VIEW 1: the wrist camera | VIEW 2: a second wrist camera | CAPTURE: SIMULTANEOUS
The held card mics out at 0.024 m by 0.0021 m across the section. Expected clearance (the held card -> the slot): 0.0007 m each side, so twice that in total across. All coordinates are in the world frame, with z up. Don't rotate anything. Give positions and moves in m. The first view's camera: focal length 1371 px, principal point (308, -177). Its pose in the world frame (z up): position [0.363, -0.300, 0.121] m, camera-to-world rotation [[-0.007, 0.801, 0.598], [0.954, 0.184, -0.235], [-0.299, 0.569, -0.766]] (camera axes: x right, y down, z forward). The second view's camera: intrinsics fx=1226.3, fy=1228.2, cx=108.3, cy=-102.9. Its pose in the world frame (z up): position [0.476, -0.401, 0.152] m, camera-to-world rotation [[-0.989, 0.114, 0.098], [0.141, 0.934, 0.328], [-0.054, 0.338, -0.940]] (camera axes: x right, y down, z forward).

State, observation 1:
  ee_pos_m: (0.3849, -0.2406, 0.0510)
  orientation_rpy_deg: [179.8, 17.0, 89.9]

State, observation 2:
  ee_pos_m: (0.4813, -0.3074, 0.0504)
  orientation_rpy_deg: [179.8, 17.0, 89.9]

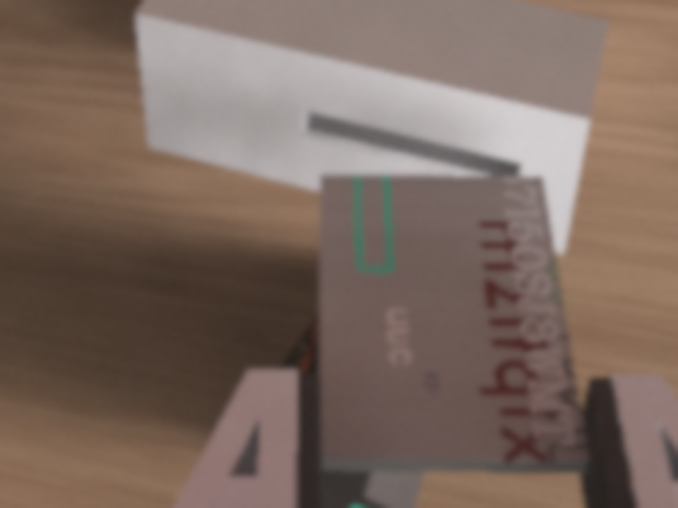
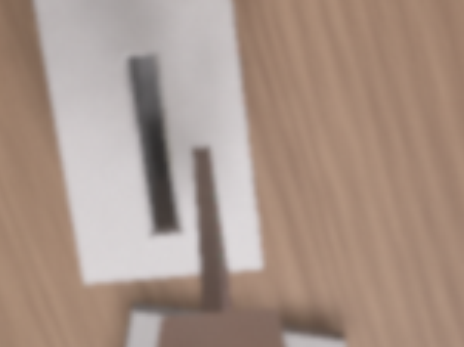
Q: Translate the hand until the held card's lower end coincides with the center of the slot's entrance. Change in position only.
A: (0.0067, -0.0045, -0.0089)
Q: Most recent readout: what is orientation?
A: [179.8, 17.0, 89.9]
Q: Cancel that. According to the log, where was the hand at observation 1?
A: (0.3849, -0.2406, 0.0510)
